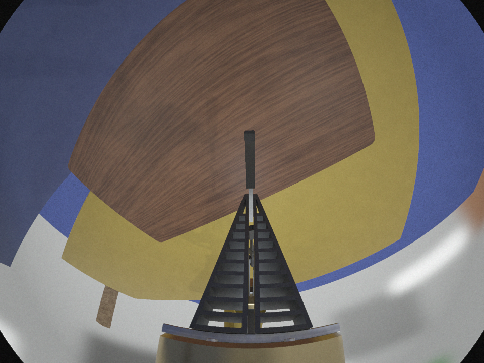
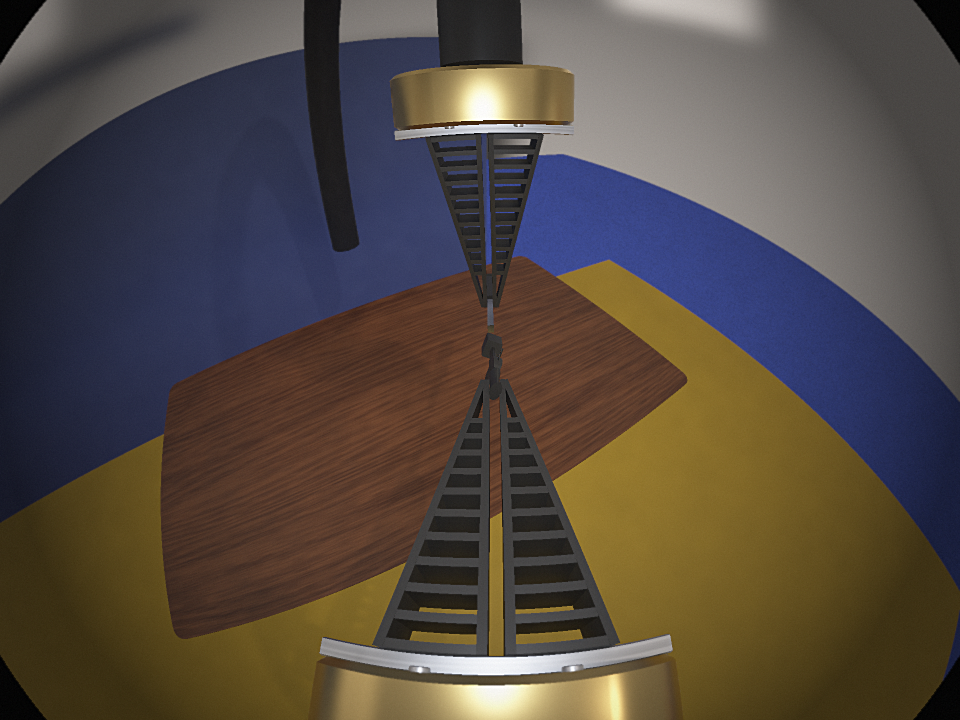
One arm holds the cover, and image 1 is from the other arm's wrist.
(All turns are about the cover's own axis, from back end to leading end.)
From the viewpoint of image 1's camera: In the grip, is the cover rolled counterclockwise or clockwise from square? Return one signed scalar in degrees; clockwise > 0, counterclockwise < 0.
-21
